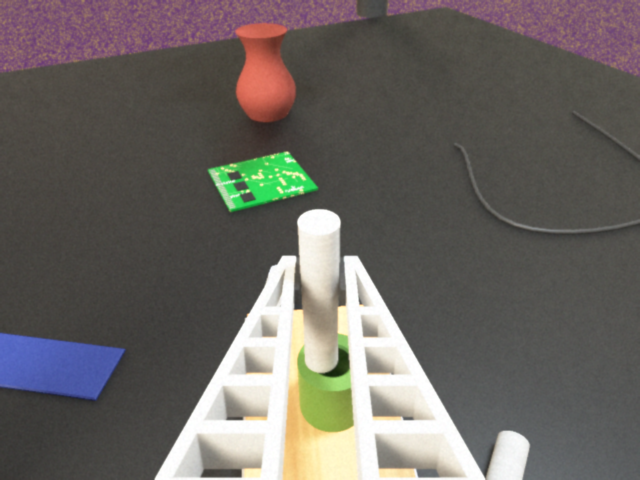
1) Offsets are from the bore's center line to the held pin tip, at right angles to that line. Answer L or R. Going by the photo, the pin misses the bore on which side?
L
